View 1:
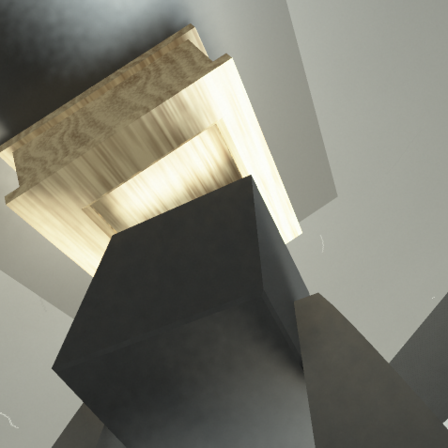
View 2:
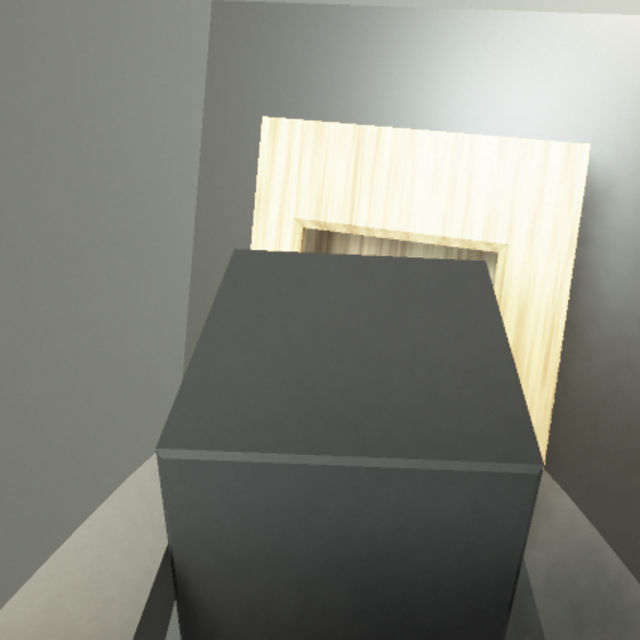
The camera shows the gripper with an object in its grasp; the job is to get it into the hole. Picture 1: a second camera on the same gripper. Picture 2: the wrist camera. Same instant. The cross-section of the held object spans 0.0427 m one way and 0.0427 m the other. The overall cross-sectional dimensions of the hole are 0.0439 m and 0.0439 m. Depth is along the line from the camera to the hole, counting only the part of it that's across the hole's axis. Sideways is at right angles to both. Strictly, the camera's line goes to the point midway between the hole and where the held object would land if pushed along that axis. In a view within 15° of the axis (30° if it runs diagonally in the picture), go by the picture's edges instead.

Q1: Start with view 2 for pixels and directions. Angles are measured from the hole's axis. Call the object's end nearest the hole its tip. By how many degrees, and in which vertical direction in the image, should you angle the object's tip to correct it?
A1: 29° down
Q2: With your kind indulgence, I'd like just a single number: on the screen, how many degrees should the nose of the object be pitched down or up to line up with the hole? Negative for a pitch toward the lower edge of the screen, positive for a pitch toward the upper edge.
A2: -29°
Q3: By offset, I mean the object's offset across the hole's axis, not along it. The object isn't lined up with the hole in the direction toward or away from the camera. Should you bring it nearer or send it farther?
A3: Farther
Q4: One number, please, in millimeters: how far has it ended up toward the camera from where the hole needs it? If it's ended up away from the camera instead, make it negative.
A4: +2 mm
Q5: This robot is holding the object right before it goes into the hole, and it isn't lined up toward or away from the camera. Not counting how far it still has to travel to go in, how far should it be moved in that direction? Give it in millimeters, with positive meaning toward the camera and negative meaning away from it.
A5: -2 mm
